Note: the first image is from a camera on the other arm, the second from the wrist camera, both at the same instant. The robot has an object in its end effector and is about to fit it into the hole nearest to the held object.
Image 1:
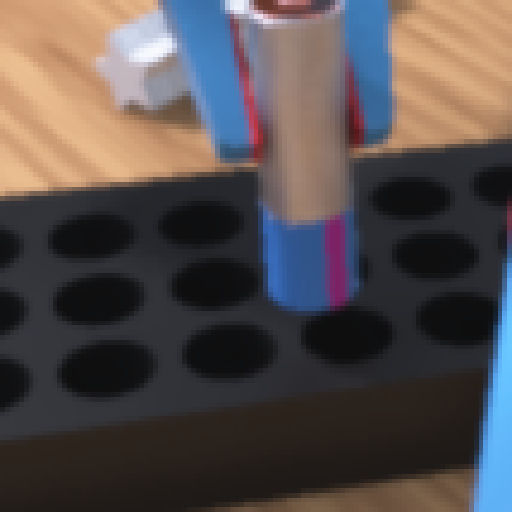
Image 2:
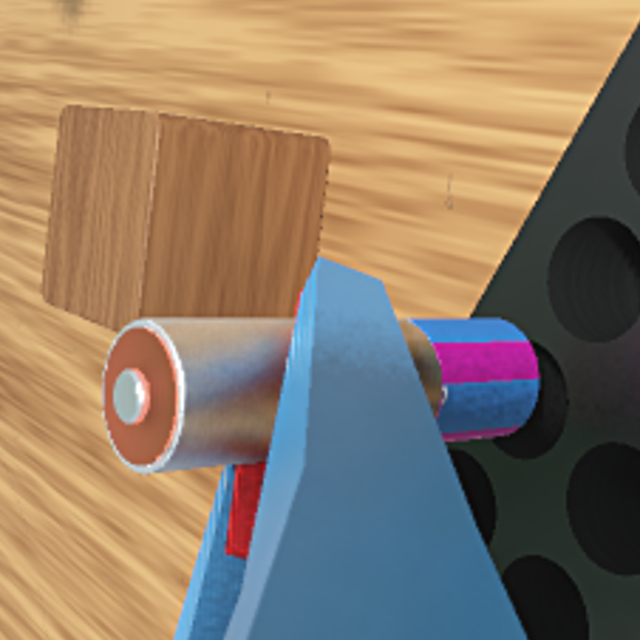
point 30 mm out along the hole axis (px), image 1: [342, 179]
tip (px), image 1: [313, 287]
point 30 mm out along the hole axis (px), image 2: [342, 406]
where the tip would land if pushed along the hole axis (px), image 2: [546, 375]
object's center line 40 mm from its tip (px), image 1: [298, 63]
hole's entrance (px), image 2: [521, 398]
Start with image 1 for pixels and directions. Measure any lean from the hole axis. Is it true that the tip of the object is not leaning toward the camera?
No
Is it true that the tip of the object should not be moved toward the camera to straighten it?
Yes
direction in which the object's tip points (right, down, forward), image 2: [0.75, 0.04, 0.66]
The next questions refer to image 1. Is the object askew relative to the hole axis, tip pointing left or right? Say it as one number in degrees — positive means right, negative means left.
1
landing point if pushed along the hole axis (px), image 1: [316, 334]
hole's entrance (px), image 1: [347, 334]
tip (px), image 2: [495, 376]
